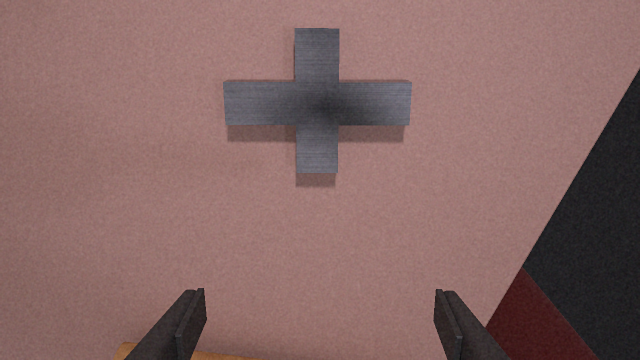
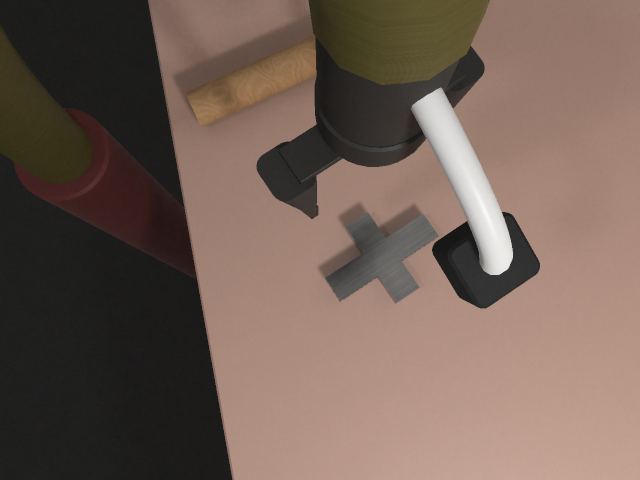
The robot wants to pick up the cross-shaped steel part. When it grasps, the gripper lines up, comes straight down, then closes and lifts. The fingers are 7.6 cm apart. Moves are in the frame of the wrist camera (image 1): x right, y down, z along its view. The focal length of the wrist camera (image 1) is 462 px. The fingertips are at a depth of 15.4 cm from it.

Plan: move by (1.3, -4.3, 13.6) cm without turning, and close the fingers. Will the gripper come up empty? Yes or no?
Yes

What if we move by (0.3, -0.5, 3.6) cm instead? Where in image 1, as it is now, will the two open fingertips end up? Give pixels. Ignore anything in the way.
(235, 268) and (420, 268)

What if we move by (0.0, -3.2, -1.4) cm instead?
(194, 211) and (446, 211)

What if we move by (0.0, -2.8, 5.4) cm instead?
(235, 210) and (404, 210)

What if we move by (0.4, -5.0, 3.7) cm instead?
(236, 158) and (421, 158)

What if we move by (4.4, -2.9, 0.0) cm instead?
(338, 217) and (567, 218)

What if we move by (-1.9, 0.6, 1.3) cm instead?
(162, 310) and (372, 311)

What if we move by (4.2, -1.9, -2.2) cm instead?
(331, 258) and (599, 259)

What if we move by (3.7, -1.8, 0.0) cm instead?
(316, 249) and (545, 249)
